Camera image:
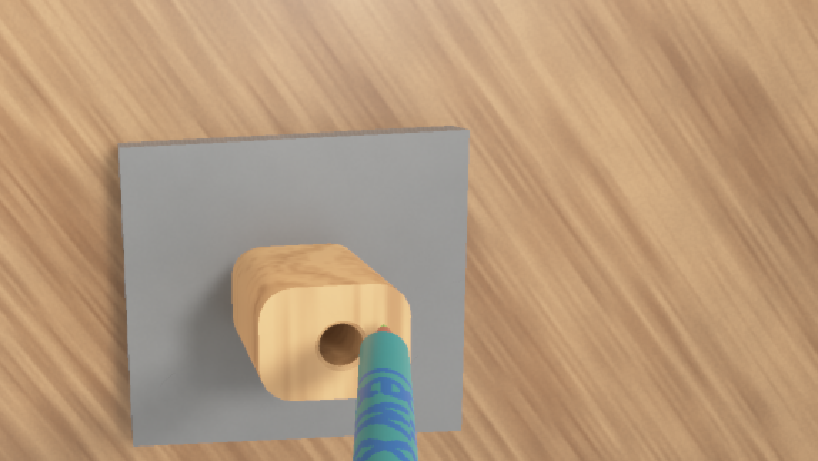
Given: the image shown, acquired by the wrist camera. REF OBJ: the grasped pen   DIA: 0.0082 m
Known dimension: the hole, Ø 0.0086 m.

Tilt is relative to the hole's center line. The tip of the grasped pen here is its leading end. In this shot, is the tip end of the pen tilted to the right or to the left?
It's tilted to the right.

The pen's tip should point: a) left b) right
a

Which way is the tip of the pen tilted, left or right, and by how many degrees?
Right, 18 degrees

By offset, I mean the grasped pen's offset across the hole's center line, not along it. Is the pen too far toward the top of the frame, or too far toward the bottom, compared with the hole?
Too far toward the top

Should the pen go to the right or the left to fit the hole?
It should go to the left.

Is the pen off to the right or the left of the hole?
It's off to the right.
